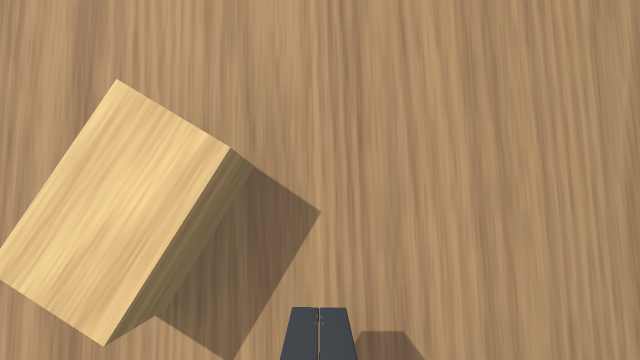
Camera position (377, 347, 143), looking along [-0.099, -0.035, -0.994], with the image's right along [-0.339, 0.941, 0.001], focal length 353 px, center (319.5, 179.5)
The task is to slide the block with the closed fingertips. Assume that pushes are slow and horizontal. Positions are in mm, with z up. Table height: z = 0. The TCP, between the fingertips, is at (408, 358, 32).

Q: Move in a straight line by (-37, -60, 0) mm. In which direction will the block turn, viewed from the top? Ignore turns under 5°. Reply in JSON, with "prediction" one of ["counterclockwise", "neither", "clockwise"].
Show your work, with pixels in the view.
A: The push goes from (319, 324) to (181, 145).
In the view, it goes mostly up.
The center of mass is at (143, 209). Projected to the push's height, it's at (125, 208).
The push's line passes right of the center of mass.
Pushing up, right of the center of mass, turns it counterclockwise.
Answer: {"prediction": "counterclockwise"}
